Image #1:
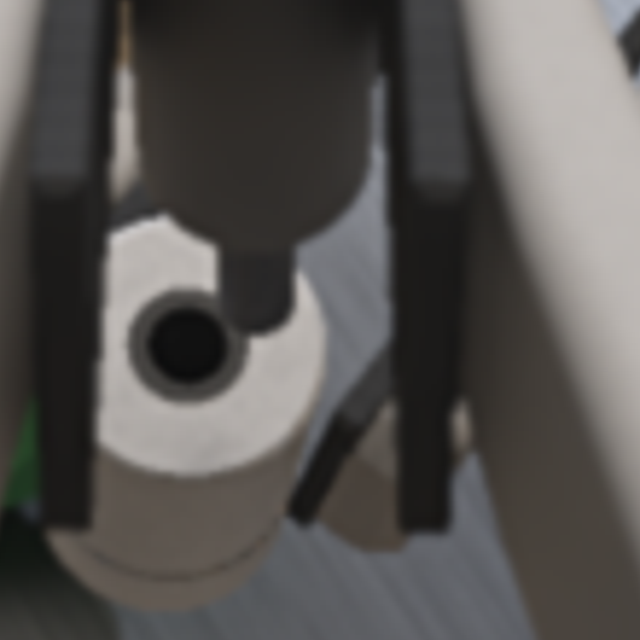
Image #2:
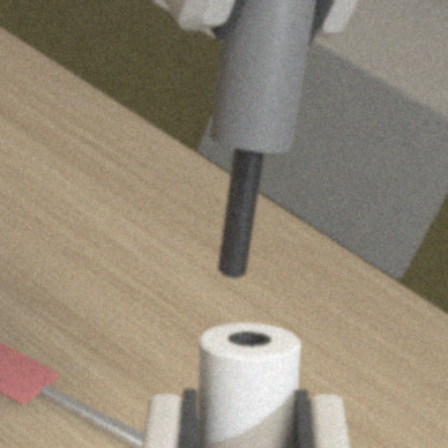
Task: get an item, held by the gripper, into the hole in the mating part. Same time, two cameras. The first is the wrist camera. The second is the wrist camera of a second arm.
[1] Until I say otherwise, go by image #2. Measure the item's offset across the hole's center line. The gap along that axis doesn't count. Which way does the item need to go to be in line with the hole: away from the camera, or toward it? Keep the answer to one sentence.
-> It needs to go away from the camera.
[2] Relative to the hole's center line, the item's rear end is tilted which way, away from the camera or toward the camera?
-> Toward
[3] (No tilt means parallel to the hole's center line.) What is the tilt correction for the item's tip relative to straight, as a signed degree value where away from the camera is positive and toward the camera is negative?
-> -2°
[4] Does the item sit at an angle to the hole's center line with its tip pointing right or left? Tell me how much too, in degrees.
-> Left, 6 degrees
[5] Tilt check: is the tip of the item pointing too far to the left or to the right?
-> left
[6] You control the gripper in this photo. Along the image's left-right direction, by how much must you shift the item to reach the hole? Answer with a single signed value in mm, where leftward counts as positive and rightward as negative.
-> -2.9 mm
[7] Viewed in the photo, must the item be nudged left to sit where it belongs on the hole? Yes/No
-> No
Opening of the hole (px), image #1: [187, 345]
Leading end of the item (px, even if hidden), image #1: [256, 304]
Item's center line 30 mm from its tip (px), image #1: [252, 20]
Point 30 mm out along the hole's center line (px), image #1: [222, 139]
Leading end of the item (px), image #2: [231, 274]
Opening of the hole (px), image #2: [249, 339]
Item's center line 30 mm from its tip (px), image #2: [264, 42]
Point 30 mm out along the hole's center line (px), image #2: [258, 119]
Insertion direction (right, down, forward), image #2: [-0.04, 0.88, 0.47]
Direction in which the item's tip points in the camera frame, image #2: [-0.15, 0.86, 0.49]
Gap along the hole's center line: 9.6 mm
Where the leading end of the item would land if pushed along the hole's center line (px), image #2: [229, 340]
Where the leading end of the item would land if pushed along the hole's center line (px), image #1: [244, 363]
